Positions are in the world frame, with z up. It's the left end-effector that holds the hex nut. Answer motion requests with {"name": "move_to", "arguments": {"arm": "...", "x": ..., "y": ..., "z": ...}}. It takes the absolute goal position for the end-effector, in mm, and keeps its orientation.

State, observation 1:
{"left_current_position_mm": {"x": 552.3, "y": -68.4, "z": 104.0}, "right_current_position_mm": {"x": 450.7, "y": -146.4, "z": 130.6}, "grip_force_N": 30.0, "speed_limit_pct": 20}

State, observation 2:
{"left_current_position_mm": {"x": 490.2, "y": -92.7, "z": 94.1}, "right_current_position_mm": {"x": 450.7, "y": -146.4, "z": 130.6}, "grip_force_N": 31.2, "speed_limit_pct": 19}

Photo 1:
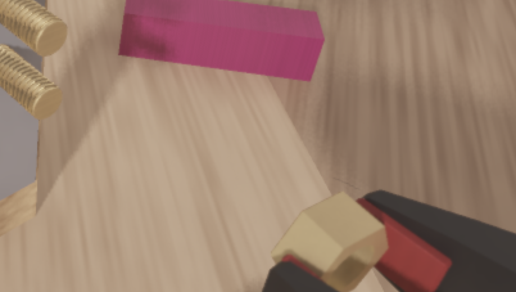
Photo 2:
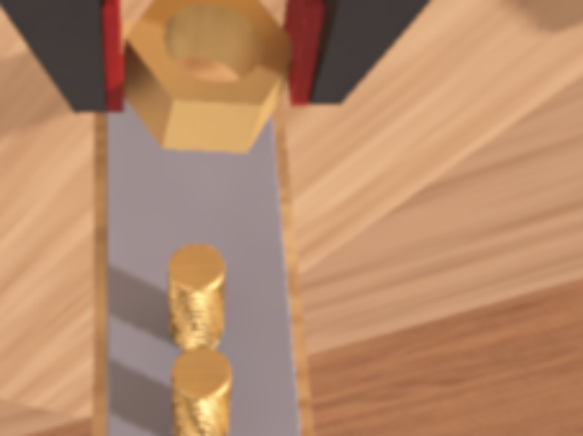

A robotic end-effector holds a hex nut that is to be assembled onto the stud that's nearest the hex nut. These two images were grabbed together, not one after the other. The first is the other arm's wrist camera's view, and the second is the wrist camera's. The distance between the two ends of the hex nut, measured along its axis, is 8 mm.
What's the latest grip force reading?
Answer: 31.2 N

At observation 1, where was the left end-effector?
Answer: {"x": 552.3, "y": -68.4, "z": 104.0}
